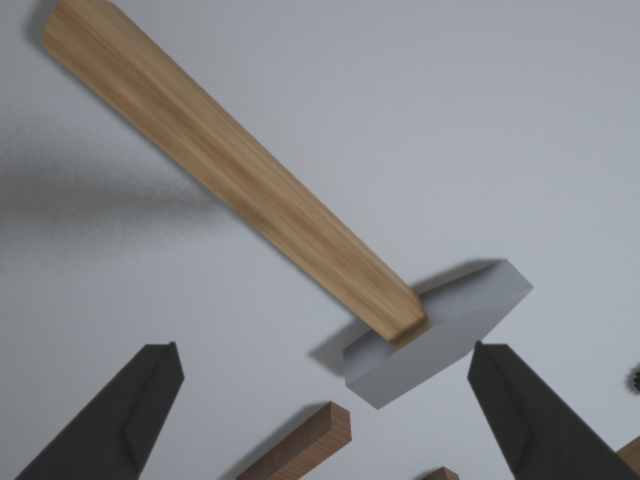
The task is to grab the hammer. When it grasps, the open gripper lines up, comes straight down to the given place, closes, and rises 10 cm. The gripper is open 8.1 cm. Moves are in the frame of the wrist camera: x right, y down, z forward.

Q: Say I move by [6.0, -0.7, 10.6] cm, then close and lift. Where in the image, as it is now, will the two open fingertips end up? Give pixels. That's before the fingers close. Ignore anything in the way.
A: [356, 284] and [493, 284]

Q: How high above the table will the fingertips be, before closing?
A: 1.0 cm

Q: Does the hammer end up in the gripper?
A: No

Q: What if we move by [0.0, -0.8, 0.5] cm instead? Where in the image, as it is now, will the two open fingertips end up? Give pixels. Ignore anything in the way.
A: [187, 327] and [462, 327]

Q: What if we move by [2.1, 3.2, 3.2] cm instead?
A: [272, 414] and [489, 415]

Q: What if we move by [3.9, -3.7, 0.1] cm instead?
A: [321, 228] and [608, 227]

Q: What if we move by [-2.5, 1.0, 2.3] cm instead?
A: [136, 366] and [370, 366]

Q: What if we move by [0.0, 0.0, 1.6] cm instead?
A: [201, 342] and [448, 341]

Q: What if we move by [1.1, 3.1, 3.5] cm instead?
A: [245, 410] and [457, 410]

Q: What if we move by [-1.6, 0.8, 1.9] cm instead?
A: [156, 363] and [397, 363]

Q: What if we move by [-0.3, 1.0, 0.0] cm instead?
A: [169, 396] and [459, 396]
